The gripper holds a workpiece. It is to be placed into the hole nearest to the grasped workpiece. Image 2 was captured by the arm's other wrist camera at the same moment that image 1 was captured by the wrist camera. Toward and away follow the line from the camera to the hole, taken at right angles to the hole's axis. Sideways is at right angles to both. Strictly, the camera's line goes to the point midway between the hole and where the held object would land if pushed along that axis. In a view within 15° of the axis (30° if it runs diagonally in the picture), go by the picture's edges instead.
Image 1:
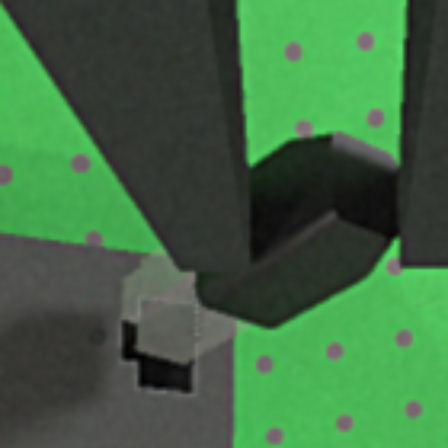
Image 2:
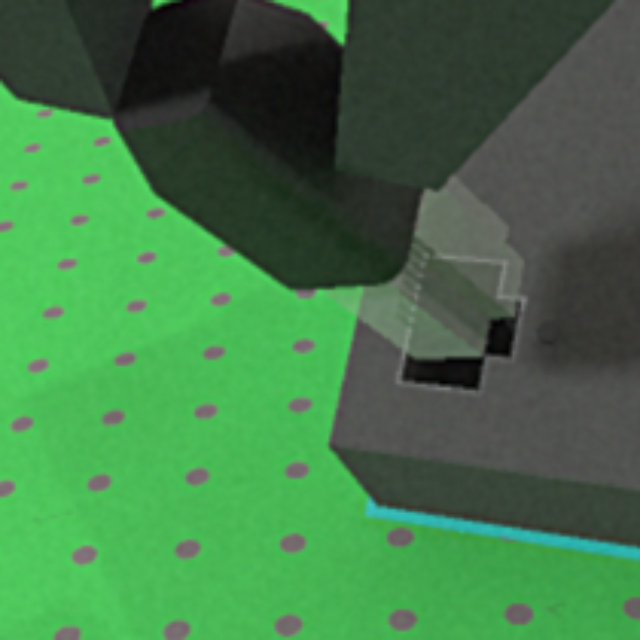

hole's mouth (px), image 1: (166, 346)
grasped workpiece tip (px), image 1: (161, 312)
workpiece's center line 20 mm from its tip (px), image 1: (263, 249)
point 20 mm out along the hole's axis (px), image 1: (206, 272)
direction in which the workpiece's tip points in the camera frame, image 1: [-0.60, 0.28, 0.75]
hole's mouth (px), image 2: (452, 322)
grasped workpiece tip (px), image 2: (463, 293)
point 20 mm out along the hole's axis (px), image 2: (403, 221)
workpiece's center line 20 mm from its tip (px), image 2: (322, 179)
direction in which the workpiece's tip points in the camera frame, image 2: [0.61, 0.43, 0.66]
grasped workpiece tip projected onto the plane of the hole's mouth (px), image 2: (479, 330)
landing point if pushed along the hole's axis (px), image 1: (146, 340)
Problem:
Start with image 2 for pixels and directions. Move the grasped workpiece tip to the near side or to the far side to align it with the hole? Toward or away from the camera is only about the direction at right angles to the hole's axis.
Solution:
far side
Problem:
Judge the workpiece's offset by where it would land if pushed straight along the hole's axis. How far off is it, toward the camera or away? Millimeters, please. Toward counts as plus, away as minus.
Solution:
+1.7 mm
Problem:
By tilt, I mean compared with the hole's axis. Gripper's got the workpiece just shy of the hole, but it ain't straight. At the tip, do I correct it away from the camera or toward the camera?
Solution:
Away
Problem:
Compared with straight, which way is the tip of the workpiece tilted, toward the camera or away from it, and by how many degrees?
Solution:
Toward the camera, 12°
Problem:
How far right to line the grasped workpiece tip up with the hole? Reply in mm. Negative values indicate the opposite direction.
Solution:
-1.9
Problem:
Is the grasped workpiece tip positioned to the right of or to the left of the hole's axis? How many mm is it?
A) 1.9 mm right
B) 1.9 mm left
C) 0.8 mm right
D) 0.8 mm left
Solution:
A
